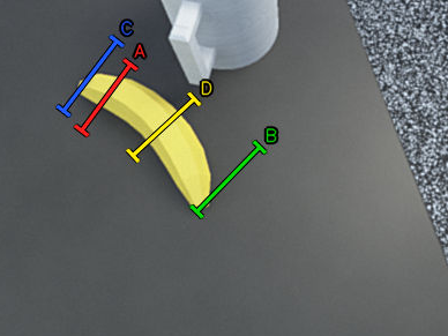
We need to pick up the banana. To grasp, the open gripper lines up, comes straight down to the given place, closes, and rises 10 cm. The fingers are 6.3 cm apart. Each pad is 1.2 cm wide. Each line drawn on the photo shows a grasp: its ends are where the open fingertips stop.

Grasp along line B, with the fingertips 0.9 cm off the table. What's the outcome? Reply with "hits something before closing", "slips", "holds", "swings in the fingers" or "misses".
slips
